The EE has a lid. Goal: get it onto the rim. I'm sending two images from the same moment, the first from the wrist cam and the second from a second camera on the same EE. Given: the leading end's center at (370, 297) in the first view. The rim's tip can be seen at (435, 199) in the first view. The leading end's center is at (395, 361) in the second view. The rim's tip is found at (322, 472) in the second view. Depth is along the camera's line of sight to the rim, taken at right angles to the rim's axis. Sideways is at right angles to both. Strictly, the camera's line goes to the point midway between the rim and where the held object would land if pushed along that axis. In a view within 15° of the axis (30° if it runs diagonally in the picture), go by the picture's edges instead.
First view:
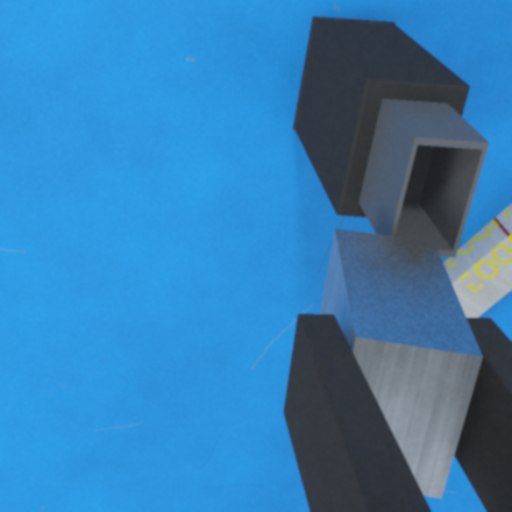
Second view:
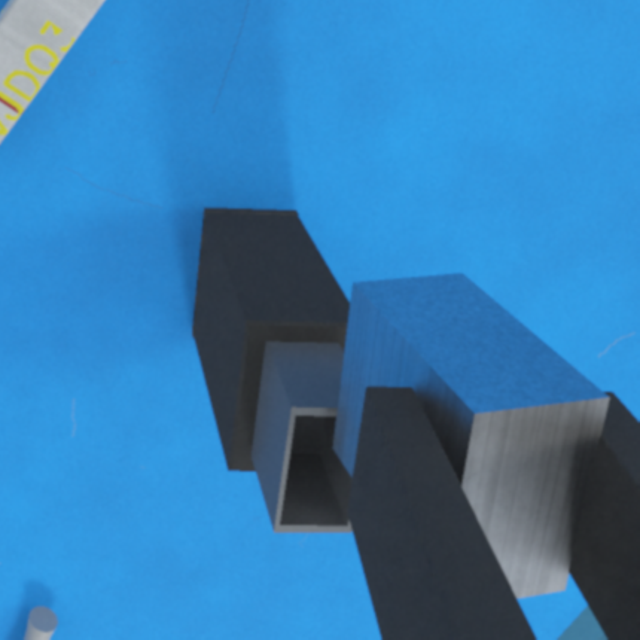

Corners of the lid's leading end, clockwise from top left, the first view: (334, 227), (433, 240), (404, 363), (313, 348)
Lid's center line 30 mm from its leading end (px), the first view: (398, 415)
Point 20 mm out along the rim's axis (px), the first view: (484, 262)
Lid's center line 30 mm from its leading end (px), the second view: (516, 500)
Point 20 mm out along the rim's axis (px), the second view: (361, 570)
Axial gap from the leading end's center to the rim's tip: 1.5 mm
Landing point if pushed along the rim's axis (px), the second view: (391, 355)
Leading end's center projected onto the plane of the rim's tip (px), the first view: (368, 292)
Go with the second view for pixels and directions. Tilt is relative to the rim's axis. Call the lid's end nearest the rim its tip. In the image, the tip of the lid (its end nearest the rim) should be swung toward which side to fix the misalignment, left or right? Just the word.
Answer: right
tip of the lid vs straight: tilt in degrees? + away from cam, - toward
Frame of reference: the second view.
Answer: -4°
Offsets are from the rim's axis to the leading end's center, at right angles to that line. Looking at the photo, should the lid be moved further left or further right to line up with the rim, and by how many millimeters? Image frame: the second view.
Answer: Further left, 18.2 mm
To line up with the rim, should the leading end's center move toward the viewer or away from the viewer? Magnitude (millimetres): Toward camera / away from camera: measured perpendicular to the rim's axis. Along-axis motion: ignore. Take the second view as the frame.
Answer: Away, 15.3 mm
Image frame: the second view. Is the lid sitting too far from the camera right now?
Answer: No
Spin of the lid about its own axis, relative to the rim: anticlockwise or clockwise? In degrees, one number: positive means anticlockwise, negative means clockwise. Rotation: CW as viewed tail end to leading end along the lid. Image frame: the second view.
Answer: 2
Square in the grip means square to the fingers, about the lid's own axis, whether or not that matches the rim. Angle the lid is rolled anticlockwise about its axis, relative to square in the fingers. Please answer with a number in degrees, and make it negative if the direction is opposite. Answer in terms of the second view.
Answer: 0
